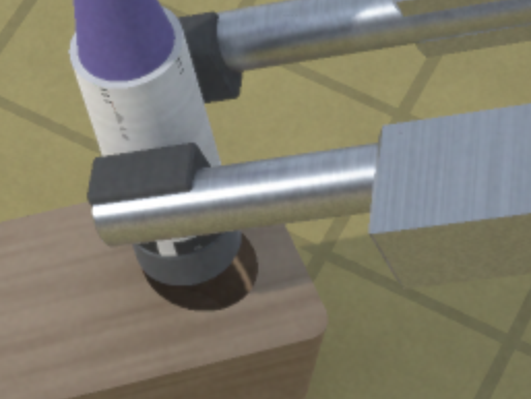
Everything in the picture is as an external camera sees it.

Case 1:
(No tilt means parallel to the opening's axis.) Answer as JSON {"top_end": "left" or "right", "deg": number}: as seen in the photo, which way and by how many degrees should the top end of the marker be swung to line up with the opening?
{"top_end": "right", "deg": 17.6}

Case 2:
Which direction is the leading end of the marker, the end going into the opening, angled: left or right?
right

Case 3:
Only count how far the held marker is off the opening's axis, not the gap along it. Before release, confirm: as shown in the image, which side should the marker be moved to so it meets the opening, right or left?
Right

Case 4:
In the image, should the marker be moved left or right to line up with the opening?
Right

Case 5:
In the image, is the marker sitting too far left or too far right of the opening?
Left
